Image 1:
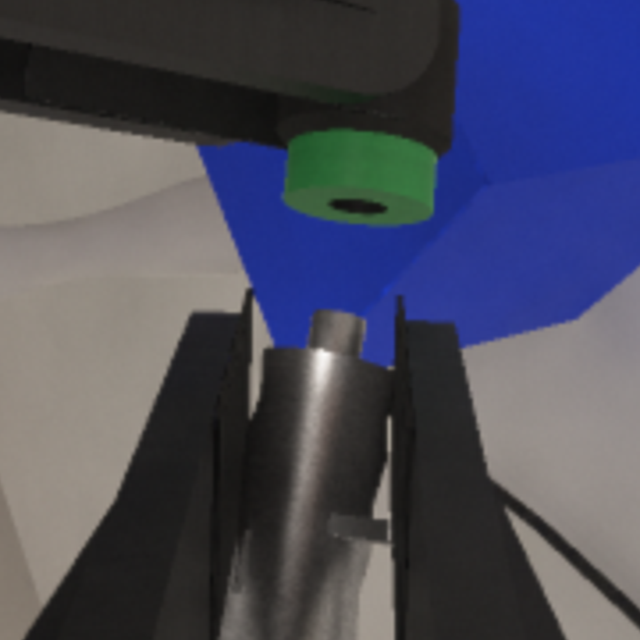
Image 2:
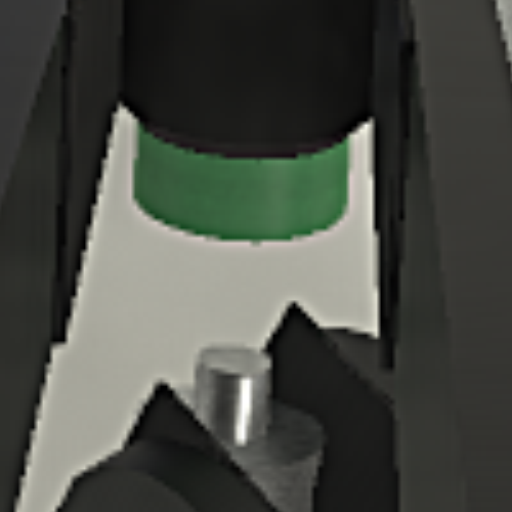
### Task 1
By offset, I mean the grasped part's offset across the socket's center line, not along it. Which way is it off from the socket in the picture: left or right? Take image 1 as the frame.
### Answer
Left
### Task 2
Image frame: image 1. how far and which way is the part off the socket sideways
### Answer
0.8 mm left
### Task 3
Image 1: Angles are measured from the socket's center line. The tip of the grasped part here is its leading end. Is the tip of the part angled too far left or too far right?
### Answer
Too far right
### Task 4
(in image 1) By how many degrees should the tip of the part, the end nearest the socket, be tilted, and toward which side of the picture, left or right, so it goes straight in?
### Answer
5° to the left
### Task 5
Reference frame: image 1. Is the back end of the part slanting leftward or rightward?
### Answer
It slants leftward.
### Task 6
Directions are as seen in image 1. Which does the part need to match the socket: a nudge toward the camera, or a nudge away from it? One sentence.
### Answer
It needs a nudge away from the camera.
